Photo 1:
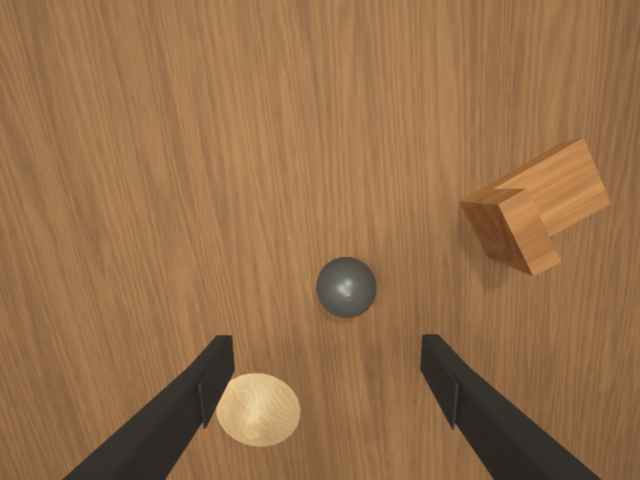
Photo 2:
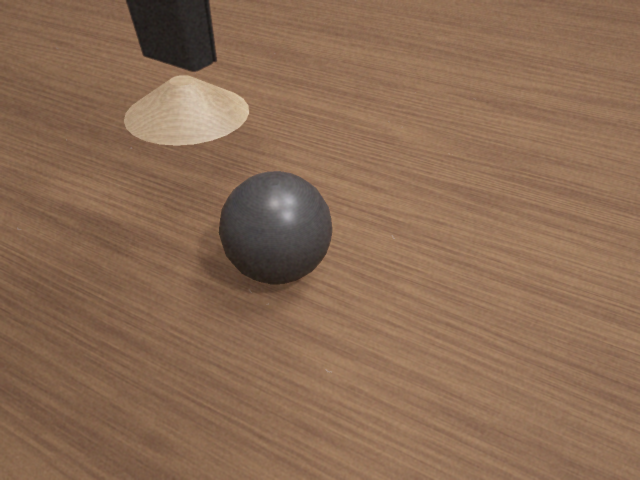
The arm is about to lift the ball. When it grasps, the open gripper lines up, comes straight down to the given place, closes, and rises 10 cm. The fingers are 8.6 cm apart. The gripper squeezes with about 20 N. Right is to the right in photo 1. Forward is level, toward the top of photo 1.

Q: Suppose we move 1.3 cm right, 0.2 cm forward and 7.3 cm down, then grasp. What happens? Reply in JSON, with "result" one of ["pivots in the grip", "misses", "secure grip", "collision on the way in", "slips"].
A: {"result": "secure grip"}

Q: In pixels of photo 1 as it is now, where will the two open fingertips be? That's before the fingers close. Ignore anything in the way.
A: (284, 290) and (402, 289)

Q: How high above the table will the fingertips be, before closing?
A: 2.7 cm

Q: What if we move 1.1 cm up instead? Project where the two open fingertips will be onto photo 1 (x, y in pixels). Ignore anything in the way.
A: (225, 368) and (430, 367)

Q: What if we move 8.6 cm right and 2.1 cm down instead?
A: (407, 331) and (571, 330)
